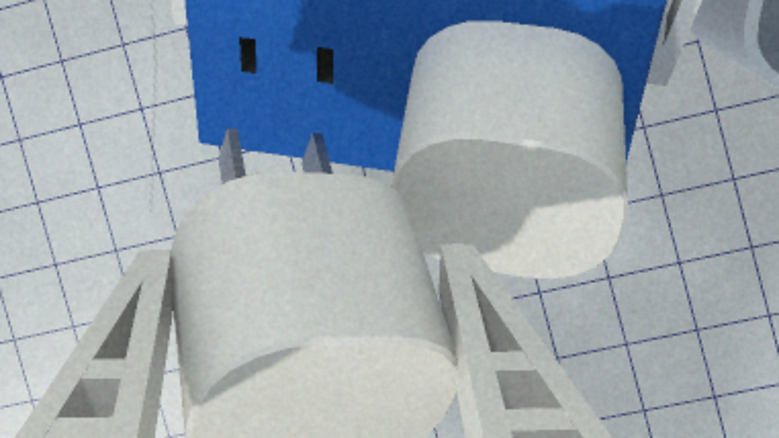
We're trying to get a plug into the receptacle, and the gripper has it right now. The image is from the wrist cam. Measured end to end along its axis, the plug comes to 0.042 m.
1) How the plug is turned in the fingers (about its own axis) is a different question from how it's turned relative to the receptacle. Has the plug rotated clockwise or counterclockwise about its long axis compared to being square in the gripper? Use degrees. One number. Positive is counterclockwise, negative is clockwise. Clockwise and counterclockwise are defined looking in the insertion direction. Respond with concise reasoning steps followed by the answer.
Across its tip, its midline runs from [222, 141] to [316, 146]
Square in the fingers, that would run from [221, 151] to [317, 137]
So it's rolled about 16° clockwise
Answer: -16
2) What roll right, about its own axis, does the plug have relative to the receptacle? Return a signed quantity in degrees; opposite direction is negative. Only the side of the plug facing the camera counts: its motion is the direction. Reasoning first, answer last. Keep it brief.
Across its tip, its midline runs from [222, 141] to [316, 146]
Matched to the receptacle, that would run from [221, 151] to [317, 137]
So it's rolled about 16° right
Answer: 16
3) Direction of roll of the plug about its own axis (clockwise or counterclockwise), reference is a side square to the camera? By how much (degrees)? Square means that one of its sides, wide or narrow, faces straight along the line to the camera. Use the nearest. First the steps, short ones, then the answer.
Across its tip, its midline runs from [222, 141] to [316, 146]
Square to the camera, that would run from [222, 155] to [317, 133]
So it's rolled about 22° clockwise
Answer: 22° clockwise
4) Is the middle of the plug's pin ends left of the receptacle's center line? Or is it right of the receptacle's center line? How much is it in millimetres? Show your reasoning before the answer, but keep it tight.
Tip at [269, 144], receptacle at [286, 60]
Gap along the axis ≈ 19.2 mm
Pushed straight in, it lands at [297, 58]
Its miss has a component of 9.7 px right
Scale that way ≈ 6.24 px/mm
Offset = 9.7 / 6.24 = 1.6 mm
Answer: 1.6 mm right
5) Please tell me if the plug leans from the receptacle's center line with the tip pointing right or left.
Left
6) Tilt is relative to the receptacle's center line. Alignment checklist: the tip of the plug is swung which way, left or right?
left
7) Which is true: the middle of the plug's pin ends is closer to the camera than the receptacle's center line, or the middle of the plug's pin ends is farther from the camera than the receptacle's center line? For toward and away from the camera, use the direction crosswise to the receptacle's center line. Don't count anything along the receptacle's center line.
Closer
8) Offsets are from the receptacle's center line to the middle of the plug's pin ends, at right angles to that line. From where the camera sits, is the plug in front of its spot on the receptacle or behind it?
in front
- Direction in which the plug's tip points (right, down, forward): [-0.18, -0.60, 0.78]
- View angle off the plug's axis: 47°
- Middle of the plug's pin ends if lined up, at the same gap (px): [257, 146]
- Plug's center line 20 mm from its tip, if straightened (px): [234, 254]
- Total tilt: 22°
